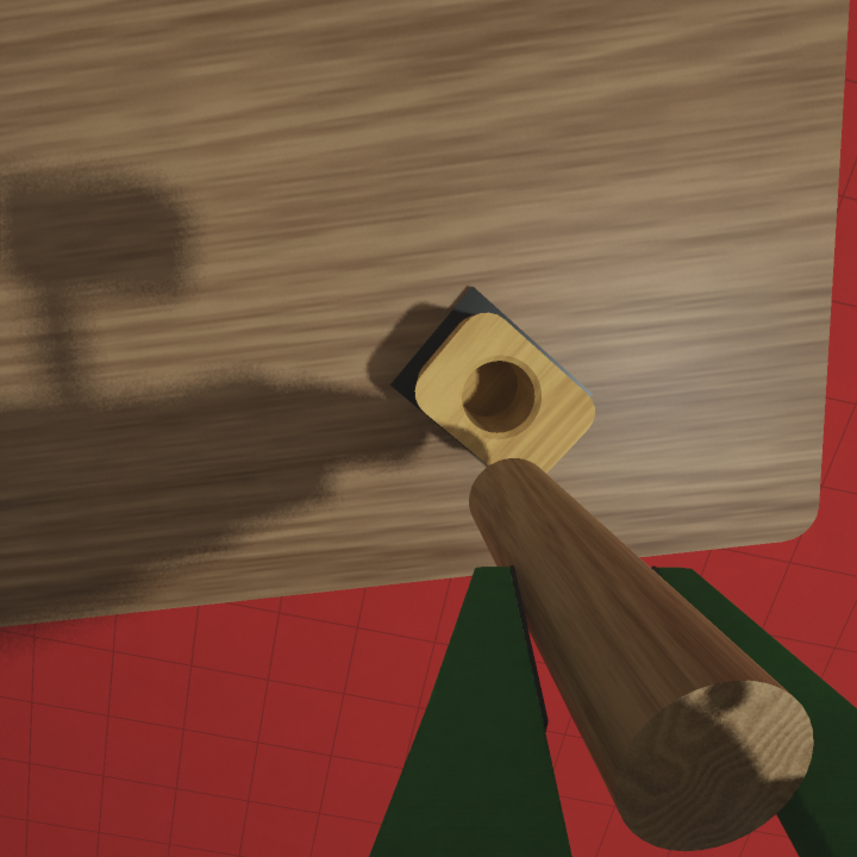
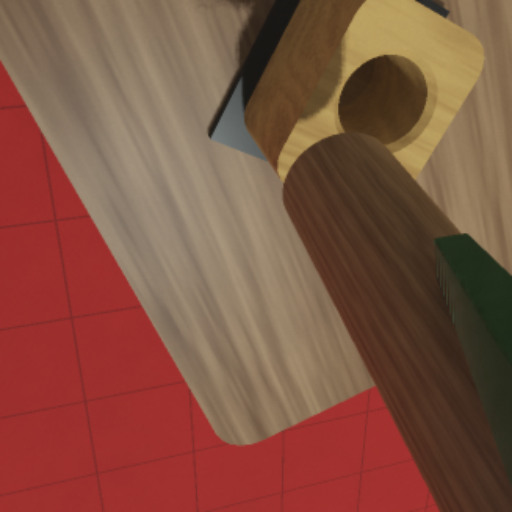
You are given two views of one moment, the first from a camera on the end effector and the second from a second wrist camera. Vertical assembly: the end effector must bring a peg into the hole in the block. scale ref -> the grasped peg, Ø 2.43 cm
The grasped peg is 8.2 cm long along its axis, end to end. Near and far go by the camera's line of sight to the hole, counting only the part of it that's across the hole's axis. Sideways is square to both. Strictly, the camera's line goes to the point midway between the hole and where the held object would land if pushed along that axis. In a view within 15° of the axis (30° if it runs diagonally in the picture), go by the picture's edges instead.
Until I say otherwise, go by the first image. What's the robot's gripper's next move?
Swing the peg's back end 7° left, pivoting on its tip. Move the peg 24.7 mm up in the image. Then guide it straight in.
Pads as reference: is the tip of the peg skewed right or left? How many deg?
7° left
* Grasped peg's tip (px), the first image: (510, 498)
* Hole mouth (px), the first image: (499, 398)
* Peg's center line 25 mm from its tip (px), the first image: (541, 539)
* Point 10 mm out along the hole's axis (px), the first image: (503, 402)
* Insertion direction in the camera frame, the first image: [0.00, -0.21, 0.98]
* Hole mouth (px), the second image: (386, 104)
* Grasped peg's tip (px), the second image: (339, 184)
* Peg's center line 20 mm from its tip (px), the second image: (380, 245)
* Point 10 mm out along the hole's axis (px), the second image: (405, 118)
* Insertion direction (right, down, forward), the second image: [-0.26, -0.40, 0.88]
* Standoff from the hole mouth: 28.6 mm
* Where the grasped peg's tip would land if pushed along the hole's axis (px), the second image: (295, 132)
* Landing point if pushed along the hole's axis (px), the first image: (496, 469)
